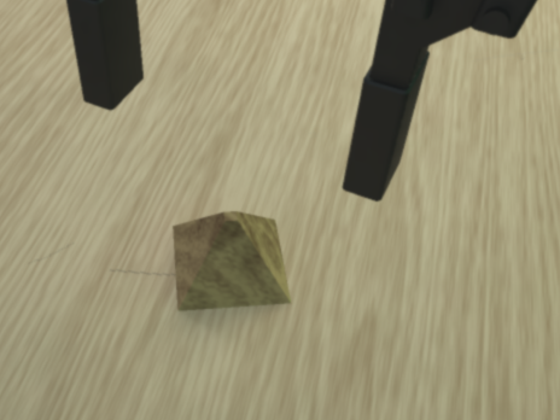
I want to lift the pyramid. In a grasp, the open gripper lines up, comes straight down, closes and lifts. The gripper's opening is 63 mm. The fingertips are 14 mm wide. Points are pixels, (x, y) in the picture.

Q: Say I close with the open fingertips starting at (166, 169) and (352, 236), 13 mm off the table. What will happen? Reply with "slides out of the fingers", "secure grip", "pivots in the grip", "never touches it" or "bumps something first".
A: slides out of the fingers
